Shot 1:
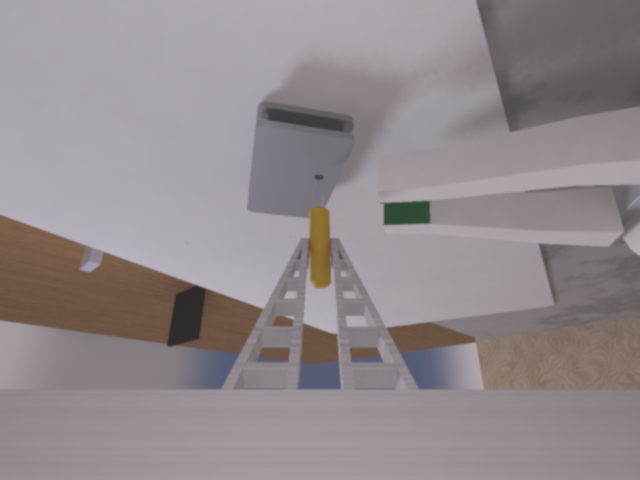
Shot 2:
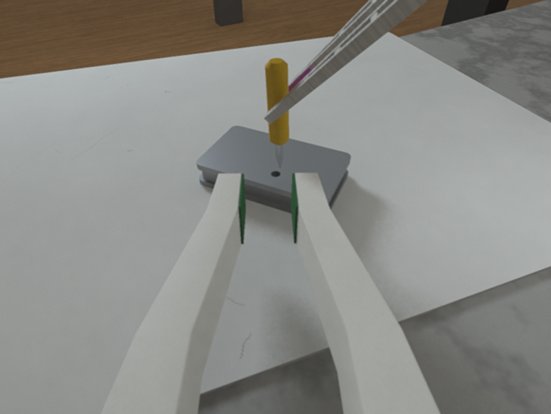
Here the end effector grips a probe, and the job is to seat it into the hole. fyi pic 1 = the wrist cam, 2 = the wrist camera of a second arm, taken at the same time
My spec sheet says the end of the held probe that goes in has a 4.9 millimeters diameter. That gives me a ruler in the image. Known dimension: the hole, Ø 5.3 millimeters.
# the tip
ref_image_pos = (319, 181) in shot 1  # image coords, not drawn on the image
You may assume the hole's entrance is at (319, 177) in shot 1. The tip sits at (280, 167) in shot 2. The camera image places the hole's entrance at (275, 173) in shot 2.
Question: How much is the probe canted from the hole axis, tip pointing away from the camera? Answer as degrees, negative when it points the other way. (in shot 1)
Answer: -2
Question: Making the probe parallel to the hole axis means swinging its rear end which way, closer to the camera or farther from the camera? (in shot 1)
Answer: Closer
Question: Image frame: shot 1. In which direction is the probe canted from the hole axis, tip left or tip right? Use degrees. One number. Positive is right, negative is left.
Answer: -1
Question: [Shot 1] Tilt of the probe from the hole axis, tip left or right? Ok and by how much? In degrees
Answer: Left, 1°
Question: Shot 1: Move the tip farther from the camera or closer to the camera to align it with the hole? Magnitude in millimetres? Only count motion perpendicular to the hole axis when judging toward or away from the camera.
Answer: Farther, 3 mm
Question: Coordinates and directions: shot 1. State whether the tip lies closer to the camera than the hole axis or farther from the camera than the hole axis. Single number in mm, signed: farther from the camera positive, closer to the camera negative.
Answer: -3
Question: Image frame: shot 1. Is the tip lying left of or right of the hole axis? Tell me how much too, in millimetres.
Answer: 0 mm
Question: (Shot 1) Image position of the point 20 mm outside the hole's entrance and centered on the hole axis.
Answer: (319, 209)
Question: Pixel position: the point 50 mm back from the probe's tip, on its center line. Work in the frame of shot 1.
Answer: (320, 272)
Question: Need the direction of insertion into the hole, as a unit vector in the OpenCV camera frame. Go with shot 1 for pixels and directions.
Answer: [0.00, -0.90, 0.43]
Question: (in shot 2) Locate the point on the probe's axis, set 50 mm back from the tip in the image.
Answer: (276, 76)
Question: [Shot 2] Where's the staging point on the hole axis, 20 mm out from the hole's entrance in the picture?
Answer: (275, 142)
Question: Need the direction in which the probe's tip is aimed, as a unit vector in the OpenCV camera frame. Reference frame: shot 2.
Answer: [0.04, 0.73, 0.68]
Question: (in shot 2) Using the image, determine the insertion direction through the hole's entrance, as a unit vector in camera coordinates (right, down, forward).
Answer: [0.00, 0.73, 0.68]
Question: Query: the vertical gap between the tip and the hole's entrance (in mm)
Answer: 5 mm
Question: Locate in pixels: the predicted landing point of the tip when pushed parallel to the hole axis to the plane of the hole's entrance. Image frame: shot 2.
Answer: (280, 174)
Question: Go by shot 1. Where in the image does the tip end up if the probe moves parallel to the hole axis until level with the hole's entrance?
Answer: (319, 174)
